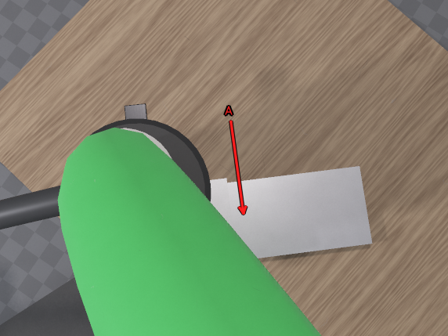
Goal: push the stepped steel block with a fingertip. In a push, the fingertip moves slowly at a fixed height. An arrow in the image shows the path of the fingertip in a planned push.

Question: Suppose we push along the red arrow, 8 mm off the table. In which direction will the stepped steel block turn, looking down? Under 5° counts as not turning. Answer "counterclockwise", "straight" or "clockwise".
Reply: straight
